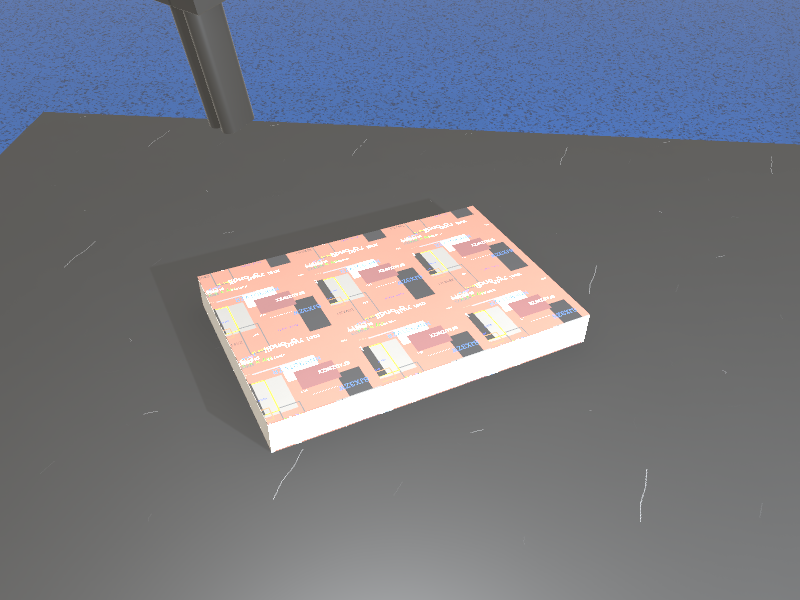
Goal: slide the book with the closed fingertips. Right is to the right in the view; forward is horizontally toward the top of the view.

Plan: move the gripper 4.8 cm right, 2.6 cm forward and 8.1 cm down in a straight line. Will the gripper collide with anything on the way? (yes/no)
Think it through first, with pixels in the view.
Path of the gripper's tip: (232, 121) to (319, 212)
Height above the table: 12.1 cm to 4.0 cm
Nothing is in the way.
Answer: no
